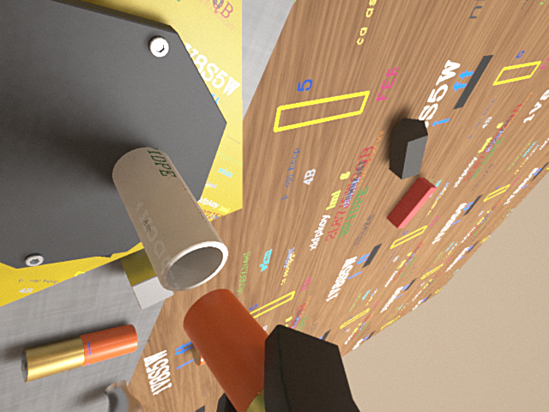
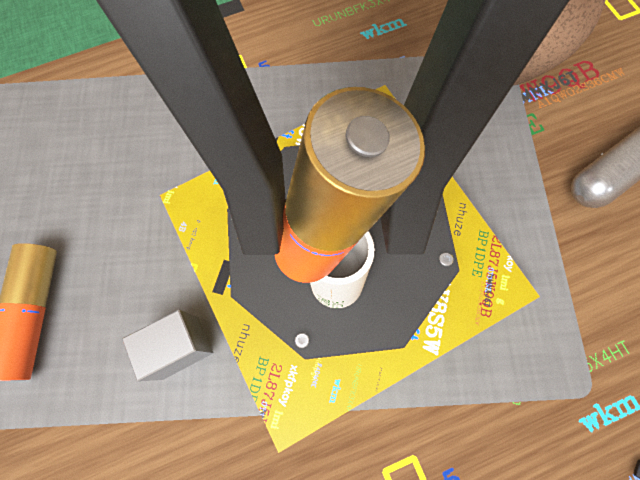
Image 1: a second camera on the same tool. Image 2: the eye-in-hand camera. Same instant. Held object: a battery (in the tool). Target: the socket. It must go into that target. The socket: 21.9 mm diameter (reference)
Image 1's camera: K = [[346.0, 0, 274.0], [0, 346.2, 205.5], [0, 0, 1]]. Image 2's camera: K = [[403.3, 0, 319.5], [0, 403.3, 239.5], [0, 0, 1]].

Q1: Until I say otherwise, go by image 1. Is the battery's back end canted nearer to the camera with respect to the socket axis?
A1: yes

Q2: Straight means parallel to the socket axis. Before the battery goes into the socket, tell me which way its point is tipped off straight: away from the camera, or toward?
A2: Away

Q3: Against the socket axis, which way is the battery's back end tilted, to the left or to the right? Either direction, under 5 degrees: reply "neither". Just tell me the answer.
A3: right

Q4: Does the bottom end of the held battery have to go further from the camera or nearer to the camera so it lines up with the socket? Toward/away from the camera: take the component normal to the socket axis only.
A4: nearer

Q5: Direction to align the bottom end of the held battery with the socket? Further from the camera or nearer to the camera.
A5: nearer
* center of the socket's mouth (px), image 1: [195, 268]
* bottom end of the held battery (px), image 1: [209, 311]
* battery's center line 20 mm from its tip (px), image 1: [240, 352]
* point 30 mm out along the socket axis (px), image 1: [235, 339]
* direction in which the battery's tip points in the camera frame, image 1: [-0.62, -0.48, 0.62]
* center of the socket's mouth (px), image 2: [338, 248]
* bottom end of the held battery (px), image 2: [306, 251]
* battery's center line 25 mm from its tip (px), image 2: [319, 226]
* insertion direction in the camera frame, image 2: [0.03, 0.31, 0.95]
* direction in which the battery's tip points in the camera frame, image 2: [-0.18, 0.30, 0.94]
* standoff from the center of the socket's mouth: 12.0 mm
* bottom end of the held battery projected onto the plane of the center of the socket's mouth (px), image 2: [308, 260]
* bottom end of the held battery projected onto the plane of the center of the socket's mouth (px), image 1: [195, 285]

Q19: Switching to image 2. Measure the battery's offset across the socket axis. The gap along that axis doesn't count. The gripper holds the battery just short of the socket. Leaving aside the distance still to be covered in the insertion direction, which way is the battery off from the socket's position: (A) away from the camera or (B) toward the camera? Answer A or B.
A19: B

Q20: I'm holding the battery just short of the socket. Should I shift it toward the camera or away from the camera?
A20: I should shift it away from the camera.

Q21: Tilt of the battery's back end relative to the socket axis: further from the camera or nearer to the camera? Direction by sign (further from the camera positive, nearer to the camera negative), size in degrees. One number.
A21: -1

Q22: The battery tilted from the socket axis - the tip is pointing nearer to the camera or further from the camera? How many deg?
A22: 1 degree further
